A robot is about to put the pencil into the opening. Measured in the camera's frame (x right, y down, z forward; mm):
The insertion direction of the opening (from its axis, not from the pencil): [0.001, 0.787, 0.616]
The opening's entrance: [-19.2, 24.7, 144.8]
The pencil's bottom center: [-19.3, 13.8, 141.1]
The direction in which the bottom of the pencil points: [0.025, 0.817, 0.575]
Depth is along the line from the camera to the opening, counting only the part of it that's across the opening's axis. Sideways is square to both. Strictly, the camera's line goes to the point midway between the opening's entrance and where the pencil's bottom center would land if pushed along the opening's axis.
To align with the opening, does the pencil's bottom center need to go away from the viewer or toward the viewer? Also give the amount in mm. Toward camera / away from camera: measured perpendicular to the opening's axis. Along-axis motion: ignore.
3.8 mm toward
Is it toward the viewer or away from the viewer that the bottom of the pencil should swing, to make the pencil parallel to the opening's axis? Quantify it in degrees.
3 degrees away
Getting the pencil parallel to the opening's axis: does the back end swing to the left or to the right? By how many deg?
1 degree right
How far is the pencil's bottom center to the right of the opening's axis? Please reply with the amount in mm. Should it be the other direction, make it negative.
0.7
